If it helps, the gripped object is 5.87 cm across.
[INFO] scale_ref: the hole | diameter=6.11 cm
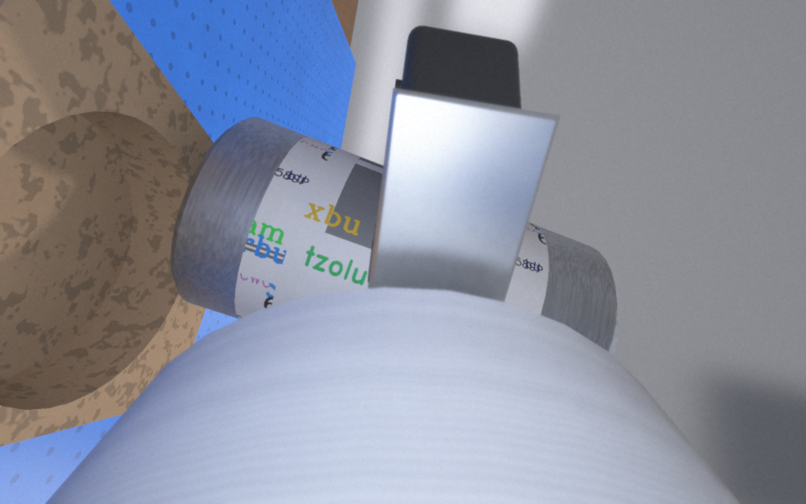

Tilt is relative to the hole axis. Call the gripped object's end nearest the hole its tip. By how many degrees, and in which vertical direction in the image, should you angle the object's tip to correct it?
8° down
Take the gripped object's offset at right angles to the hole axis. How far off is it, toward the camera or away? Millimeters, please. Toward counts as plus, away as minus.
-31.1 mm
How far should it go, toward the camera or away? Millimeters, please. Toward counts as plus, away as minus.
+31.1 mm
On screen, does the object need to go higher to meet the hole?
No
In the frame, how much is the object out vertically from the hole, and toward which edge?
18.1 mm, toward the top edge
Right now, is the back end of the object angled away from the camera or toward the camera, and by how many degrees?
Away from the camera, 4 degrees
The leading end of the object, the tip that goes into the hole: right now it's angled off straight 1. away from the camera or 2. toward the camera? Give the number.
2
